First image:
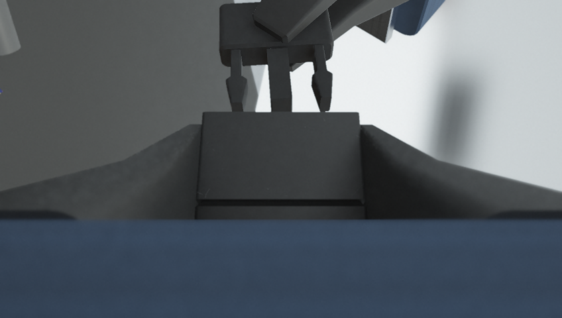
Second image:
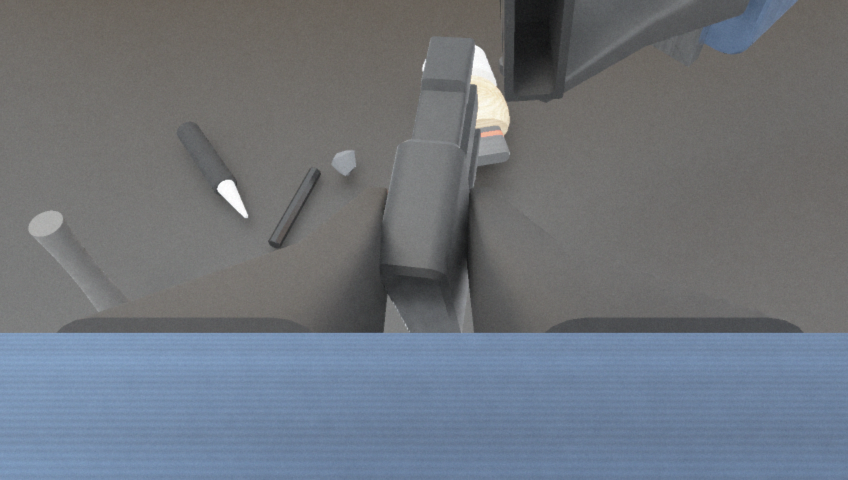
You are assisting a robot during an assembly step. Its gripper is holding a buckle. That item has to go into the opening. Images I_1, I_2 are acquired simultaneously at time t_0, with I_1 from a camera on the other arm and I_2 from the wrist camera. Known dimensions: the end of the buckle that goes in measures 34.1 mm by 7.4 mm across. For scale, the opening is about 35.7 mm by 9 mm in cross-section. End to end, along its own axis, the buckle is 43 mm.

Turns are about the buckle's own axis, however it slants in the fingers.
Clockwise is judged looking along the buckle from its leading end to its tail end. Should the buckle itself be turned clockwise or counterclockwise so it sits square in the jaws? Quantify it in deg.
Counterclockwise, 6 degrees
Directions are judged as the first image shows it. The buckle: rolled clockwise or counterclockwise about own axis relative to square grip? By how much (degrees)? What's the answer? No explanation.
Clockwise, 6 degrees
